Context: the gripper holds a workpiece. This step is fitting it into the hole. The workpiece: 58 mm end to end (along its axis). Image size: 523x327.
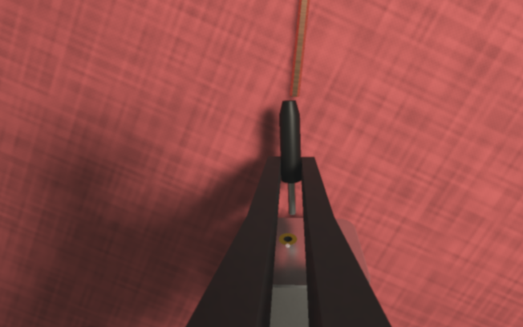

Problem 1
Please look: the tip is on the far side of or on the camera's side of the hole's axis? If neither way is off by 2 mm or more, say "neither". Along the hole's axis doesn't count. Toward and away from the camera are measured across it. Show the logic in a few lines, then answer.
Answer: Tip at (292, 213), hole at (287, 239)
Gap along the axis ≈ 9.0 mm
Pushed straight in, it lands at (292, 229)
Its miss has a component of 9.9 px away from the camera
Scale that way ≈ 1.27 px/mm
Offset = 9.9 / 1.27 = 7.8 mm
Answer: far side

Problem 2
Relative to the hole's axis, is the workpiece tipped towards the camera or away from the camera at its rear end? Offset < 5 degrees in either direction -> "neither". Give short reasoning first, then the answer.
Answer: If it were straight, the workpiece would be seen about 57° from end-on
It's seen about 64° from end-on
Its rear end leans 64 - 57 = 7° away from the camera, so its tip points towards the camera
Answer: away

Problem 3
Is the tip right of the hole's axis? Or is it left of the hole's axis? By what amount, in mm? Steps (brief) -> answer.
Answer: Tip at (292, 213), hole at (287, 239)
Gap along the axis ≈ 9.0 mm
Pushed straight in, it lands at (292, 229)
Its miss has a component of 4.3 px right
Scale that way ≈ 1.98 px/mm
Offset = 4.3 / 1.98 = 2.2 mm
Answer: right, 2.2 mm
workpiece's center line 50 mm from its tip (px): (289, 117)
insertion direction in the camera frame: [0.00, 0.98, 0.21]
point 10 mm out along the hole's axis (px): (288, 220)
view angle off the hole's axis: 53 degrees
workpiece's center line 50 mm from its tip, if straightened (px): (292, 119)
